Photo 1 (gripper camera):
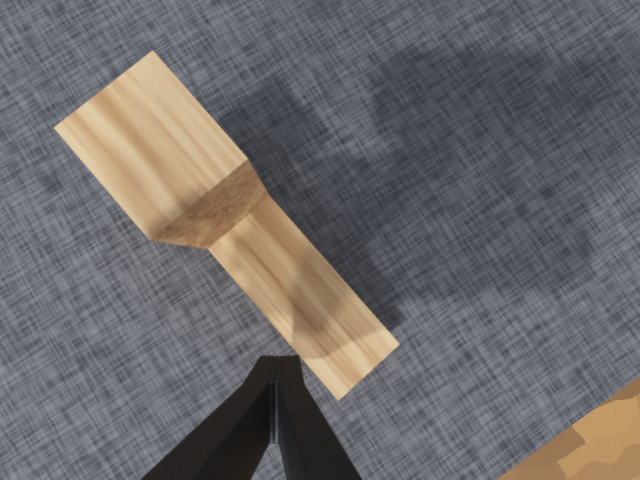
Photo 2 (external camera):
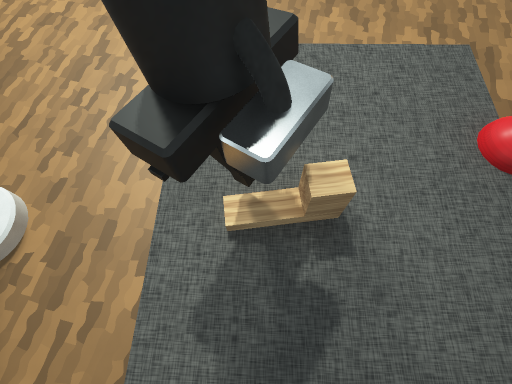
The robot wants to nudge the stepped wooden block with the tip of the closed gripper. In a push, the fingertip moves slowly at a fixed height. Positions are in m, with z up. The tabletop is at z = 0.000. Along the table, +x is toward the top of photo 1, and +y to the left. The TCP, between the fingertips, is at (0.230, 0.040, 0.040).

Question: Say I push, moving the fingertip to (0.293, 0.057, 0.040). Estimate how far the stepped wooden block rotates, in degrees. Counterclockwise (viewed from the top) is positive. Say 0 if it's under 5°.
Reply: 0
